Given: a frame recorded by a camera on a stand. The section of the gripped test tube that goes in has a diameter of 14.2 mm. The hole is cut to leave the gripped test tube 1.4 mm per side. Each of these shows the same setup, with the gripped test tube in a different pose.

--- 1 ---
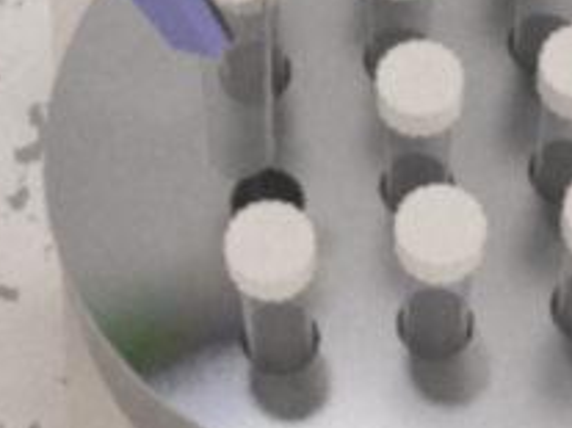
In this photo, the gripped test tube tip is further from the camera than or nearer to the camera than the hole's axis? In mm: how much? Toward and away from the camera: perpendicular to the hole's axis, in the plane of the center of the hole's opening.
3.6 mm further
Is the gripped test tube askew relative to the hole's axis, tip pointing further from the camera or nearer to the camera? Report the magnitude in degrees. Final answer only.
2° further
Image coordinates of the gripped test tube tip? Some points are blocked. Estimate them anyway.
(240, 151)
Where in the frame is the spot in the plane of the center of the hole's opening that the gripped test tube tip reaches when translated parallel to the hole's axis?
(245, 190)
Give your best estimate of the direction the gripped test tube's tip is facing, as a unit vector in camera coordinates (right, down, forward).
[0.00, 0.42, 0.91]
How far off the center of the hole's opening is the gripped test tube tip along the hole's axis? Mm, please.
18.2 mm

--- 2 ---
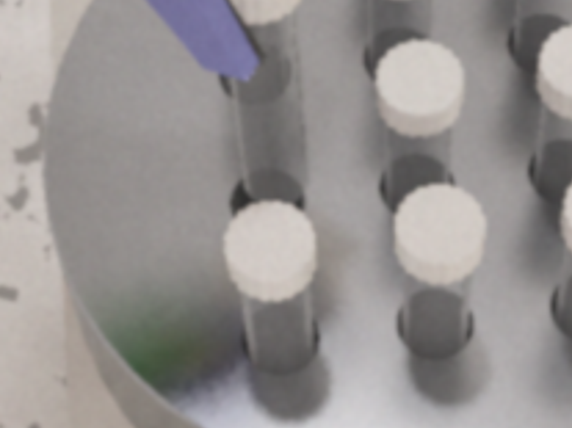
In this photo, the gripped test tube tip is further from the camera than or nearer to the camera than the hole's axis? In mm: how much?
2.3 mm nearer
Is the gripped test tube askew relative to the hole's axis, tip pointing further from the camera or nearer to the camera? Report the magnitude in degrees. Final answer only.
0°
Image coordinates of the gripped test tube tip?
(277, 180)
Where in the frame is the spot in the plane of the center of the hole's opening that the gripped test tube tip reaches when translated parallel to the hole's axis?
(280, 209)
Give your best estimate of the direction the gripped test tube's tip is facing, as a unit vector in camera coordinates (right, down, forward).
[0.03, 0.45, 0.89]
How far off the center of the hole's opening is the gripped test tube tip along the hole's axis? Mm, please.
14.3 mm

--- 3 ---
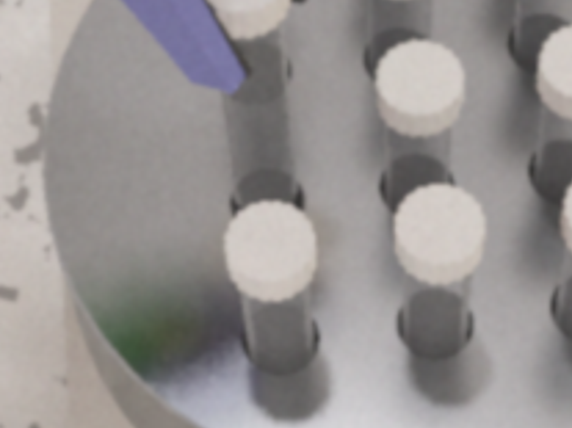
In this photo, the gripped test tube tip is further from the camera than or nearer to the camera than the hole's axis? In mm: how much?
0.1 mm nearer
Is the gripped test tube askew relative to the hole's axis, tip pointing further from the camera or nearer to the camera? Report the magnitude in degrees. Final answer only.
0°
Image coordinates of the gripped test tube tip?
(265, 189)
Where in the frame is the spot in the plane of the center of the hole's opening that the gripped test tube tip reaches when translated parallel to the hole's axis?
(266, 202)
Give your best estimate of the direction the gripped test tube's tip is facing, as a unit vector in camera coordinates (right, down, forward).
[0.03, 0.45, 0.89]
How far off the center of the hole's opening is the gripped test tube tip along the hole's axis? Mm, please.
6.1 mm

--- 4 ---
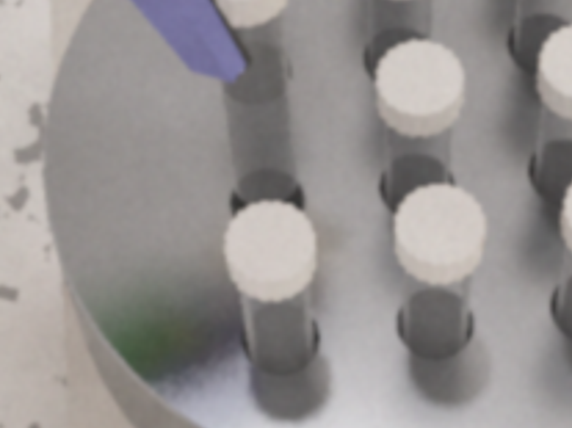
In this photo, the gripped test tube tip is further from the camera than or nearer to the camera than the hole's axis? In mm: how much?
0.0 mm
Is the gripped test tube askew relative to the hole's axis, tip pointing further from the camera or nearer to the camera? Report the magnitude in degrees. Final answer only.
0°
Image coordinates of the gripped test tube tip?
(265, 180)
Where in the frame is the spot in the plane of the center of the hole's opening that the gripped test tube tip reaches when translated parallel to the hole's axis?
(267, 201)
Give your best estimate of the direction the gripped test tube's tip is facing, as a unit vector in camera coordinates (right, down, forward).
[0.03, 0.45, 0.89]
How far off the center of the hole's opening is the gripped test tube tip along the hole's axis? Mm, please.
10.2 mm

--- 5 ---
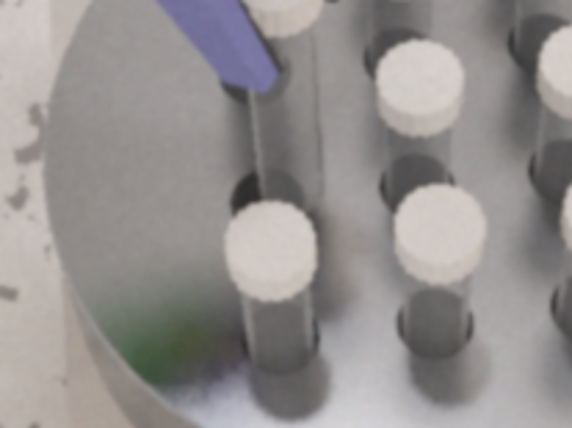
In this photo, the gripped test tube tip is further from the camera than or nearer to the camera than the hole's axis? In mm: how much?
2.1 mm nearer
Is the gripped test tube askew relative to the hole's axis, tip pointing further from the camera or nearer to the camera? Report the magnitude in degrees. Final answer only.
0°
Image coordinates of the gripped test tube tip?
(293, 189)
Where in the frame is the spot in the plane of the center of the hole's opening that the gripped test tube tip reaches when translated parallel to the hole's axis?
(294, 207)
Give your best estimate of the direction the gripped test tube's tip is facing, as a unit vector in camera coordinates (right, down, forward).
[0.03, 0.45, 0.89]
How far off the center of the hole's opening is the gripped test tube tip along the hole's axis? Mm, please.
8.8 mm

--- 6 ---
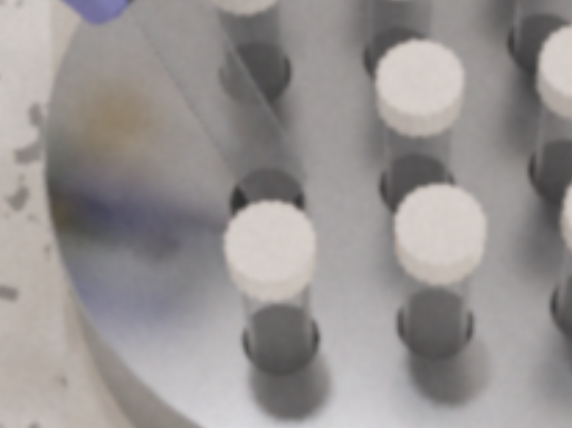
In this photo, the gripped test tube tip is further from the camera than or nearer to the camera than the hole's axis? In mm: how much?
1.7 mm nearer
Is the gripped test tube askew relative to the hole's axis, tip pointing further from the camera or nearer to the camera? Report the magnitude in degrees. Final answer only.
18° nearer
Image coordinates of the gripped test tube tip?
(278, 186)
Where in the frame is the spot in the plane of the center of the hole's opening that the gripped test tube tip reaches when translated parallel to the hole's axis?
(280, 207)
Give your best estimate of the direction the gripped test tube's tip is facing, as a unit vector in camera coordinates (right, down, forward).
[0.39, 0.63, 0.68]
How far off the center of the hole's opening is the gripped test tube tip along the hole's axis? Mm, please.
10.3 mm

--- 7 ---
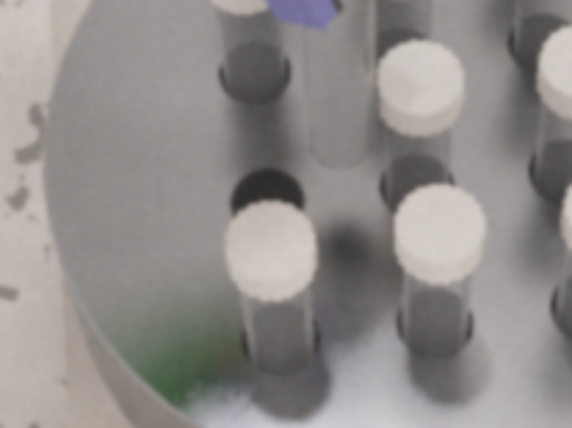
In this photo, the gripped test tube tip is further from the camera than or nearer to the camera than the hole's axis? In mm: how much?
0.3 mm further
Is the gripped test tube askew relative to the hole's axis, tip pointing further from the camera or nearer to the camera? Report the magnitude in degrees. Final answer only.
0°
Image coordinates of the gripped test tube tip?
(340, 142)
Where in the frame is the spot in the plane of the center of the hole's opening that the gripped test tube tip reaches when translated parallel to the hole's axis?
(343, 195)
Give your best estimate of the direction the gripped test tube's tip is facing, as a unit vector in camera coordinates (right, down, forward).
[0.03, 0.46, 0.89]
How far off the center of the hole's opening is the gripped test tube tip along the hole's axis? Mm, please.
24.7 mm

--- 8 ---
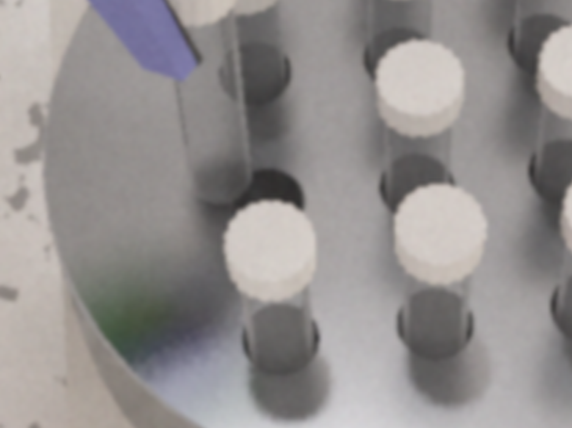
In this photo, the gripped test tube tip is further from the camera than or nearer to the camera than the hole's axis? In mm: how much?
7.0 mm further
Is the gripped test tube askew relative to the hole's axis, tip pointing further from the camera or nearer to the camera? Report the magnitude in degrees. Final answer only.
0°
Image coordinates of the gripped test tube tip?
(219, 177)
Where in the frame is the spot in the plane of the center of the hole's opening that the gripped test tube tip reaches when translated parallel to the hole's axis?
(220, 180)
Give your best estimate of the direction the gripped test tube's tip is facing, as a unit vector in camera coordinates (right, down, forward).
[0.03, 0.45, 0.89]
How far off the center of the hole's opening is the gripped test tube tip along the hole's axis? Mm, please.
1.3 mm
